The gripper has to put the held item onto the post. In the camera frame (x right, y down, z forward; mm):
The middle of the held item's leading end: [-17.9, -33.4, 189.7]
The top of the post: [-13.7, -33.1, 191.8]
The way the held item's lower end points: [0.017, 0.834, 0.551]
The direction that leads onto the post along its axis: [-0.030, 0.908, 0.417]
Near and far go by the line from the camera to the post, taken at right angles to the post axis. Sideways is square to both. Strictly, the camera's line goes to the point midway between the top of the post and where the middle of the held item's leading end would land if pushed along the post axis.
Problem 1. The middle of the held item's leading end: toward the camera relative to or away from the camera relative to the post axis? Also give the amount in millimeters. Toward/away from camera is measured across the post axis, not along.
1.5 mm toward

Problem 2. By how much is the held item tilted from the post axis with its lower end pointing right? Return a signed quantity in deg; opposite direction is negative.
3

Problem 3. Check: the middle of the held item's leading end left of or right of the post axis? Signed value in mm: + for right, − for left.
-4.4

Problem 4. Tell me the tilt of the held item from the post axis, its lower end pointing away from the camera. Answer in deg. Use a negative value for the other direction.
9
